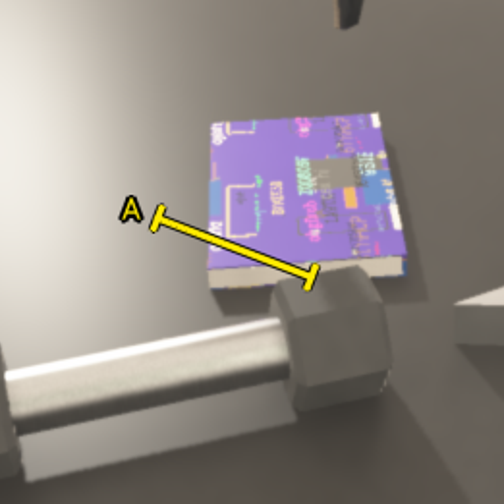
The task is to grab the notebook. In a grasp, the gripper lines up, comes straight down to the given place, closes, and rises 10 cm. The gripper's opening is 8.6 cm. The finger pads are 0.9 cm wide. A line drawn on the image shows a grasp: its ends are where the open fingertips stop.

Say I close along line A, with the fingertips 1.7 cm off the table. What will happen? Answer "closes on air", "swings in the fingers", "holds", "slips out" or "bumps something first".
closes on air
